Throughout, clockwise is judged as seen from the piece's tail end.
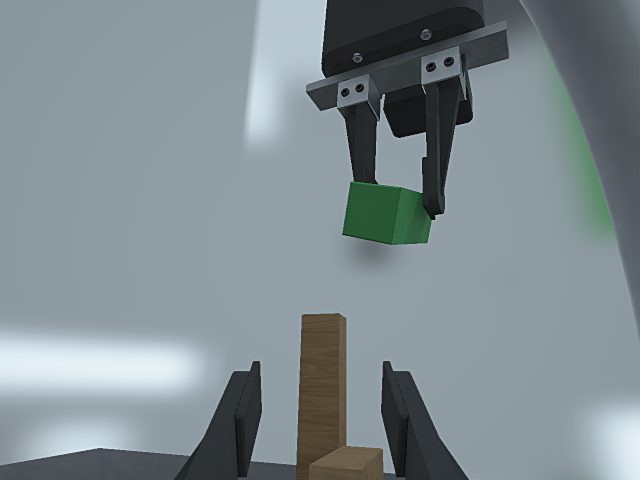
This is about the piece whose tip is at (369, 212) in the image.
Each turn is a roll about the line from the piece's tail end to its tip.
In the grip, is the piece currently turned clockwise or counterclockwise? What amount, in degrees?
Counterclockwise, 16°

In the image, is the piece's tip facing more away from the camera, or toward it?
Toward
